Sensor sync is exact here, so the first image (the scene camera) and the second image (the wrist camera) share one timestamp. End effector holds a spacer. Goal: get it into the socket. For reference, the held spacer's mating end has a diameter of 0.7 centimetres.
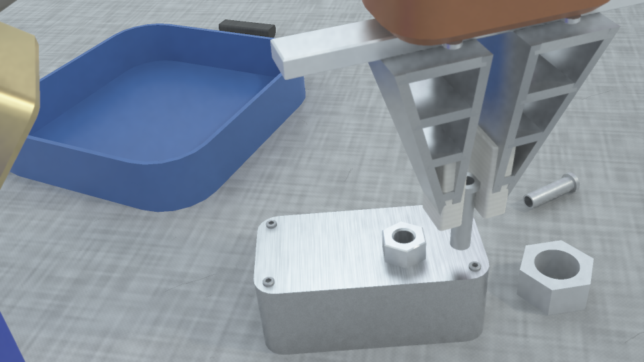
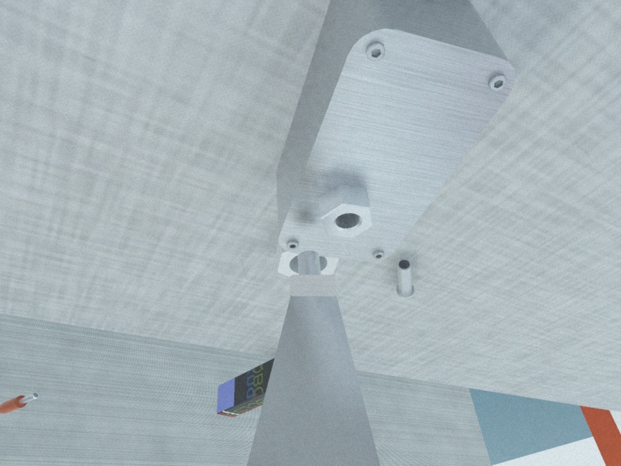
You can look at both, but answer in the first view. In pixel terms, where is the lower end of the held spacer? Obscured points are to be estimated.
(460,243)
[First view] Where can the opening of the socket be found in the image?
(403,235)
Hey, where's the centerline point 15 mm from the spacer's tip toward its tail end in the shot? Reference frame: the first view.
(463,209)
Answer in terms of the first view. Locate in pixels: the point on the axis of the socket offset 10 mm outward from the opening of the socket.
(403,213)
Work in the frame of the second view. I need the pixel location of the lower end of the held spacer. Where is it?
(308,256)
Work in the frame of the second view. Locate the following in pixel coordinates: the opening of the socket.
(347,222)
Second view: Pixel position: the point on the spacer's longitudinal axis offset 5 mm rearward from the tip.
(309,269)
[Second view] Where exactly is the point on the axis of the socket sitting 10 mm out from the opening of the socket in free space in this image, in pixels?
(352,249)
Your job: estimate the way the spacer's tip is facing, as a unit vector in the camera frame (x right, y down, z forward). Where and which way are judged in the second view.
[-0.08, -0.80, 0.59]
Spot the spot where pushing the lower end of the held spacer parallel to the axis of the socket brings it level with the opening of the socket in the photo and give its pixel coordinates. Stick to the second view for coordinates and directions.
(308,255)
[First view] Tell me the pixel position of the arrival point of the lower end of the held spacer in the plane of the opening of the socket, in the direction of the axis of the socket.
(459,244)
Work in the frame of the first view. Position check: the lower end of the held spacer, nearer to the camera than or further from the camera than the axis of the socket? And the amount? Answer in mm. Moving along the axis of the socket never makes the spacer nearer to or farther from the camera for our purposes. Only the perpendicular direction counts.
4 mm nearer
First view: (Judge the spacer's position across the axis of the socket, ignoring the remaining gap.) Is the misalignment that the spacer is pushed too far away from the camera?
No
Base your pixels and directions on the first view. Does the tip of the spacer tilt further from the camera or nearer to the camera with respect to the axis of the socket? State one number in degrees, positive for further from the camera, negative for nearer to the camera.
-1
